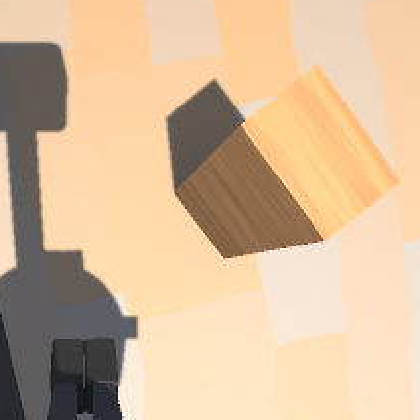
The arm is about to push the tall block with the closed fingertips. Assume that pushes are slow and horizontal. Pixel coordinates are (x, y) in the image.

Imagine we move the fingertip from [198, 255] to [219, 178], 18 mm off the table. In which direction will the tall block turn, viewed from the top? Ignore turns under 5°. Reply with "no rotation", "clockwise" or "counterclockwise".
clockwise

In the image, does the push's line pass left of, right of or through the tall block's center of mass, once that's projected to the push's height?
Left of it

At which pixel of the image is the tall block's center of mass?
[257, 188]

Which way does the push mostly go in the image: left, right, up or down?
up
